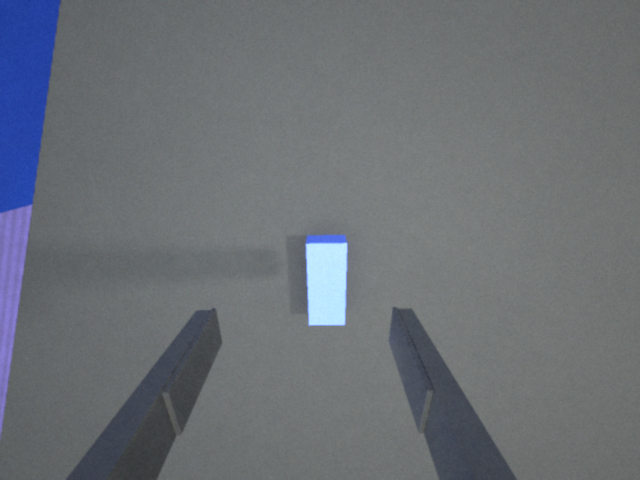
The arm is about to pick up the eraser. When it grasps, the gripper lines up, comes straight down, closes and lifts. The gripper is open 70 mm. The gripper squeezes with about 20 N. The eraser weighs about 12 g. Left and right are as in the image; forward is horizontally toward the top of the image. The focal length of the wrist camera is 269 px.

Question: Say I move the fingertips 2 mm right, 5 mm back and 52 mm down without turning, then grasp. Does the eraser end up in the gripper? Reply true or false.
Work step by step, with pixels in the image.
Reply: Open fingertips: (253, 273) and (371, 272)
Their height above the table: 5 mm
Way in: clear.
The fingers overlap it by 7 mm from their tips.
Width at the pads: 22 mm
Once gripped, the pads press on it head-on.
Weight: about 12 g
Center of mass: (326, 281), 5 mm horizontally from the middle of where it's gripped
The pads can hold that.
Answer: true

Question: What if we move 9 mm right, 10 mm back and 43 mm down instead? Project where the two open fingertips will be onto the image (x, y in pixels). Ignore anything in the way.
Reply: (263, 287) and (385, 286)

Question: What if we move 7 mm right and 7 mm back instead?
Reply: (238, 338) and (404, 337)

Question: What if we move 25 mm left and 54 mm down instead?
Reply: (208, 263) and (325, 263)
